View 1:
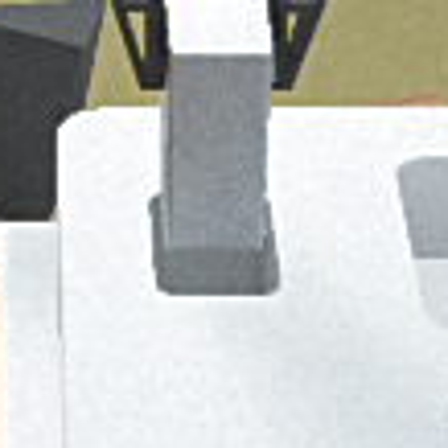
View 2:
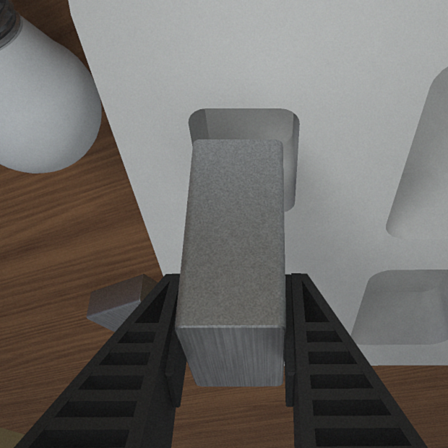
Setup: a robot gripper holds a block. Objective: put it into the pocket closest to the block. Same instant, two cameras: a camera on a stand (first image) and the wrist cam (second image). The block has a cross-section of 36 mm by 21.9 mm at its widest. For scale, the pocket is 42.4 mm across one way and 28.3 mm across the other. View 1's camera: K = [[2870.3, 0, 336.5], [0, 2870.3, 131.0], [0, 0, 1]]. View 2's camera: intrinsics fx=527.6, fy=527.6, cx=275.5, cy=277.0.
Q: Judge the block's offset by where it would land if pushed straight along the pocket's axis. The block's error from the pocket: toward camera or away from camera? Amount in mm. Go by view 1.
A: Away from camera, 1.7 mm.

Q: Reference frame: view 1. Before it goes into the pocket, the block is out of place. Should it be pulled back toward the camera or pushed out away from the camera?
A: Pulled back

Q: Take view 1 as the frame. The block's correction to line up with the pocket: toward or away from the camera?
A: Toward

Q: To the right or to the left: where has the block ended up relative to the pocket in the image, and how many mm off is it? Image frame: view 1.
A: To the left, 1.4 mm
